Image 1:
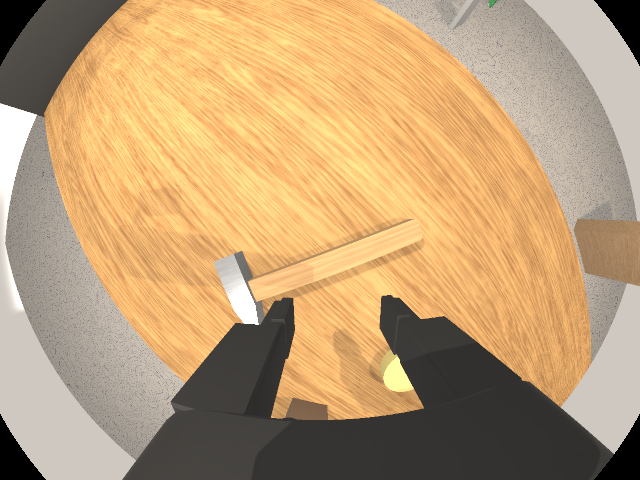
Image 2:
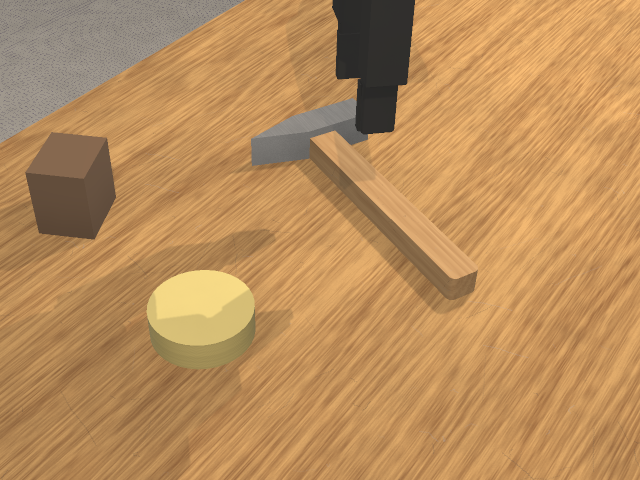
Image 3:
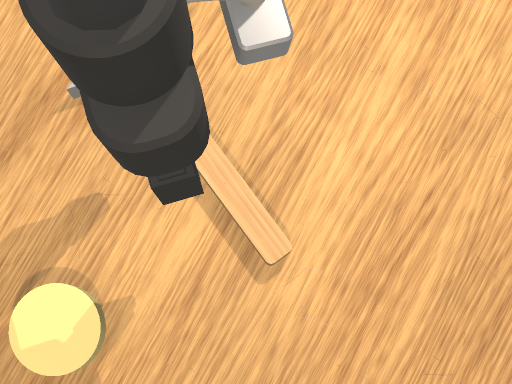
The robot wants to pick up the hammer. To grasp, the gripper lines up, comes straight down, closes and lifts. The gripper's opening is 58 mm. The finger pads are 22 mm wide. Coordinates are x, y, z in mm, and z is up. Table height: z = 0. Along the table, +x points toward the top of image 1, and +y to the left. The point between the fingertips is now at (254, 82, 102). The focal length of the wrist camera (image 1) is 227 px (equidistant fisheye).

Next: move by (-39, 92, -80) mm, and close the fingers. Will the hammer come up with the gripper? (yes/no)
yes

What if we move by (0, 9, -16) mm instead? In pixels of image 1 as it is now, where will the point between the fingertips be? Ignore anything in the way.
(323, 306)

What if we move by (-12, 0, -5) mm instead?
(336, 326)
